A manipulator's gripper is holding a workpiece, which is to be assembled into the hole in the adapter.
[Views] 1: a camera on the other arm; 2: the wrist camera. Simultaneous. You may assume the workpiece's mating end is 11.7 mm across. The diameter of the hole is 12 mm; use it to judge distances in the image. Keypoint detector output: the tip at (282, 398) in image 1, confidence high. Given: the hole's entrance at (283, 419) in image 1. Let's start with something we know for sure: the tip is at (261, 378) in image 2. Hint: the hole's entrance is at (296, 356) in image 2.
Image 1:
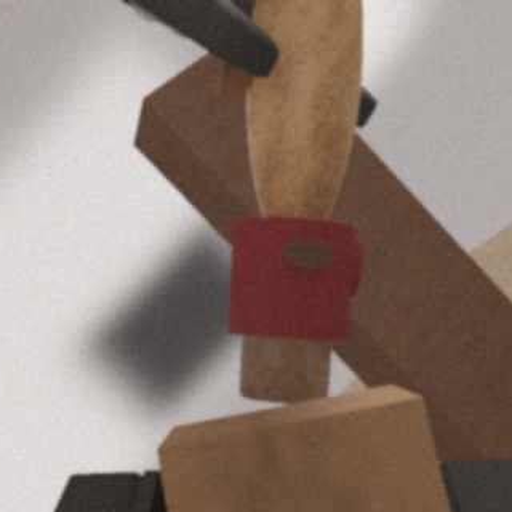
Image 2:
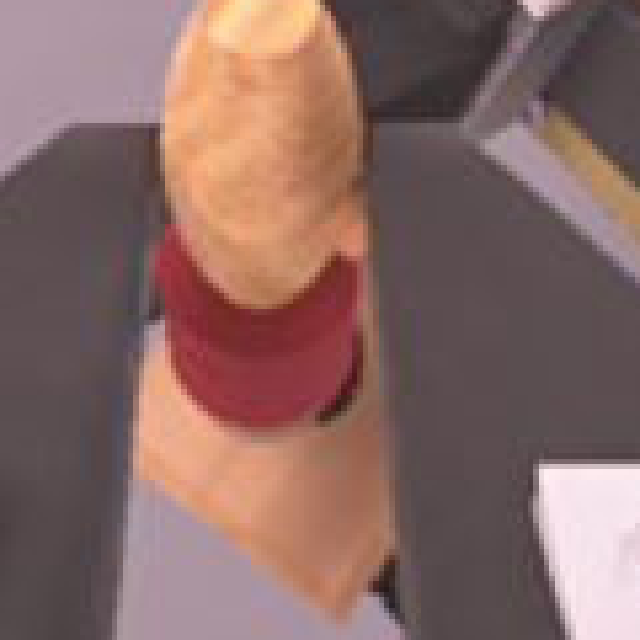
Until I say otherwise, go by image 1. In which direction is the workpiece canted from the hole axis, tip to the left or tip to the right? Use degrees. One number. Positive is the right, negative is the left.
-15.8
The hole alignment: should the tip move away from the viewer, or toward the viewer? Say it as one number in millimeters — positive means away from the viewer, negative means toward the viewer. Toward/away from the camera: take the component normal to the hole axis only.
-3.6
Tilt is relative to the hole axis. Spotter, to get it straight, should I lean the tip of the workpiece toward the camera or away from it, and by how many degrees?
Toward the camera, 14.3°
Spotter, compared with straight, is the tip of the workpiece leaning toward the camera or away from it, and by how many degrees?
Away from the camera, 14.3°
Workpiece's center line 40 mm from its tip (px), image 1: (305, 66)
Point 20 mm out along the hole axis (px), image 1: (250, 266)
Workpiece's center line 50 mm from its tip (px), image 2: (260, 68)
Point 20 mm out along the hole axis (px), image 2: (299, 344)
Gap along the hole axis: 3.0 mm
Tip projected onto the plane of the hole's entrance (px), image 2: (261, 380)
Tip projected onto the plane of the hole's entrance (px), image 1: (287, 420)
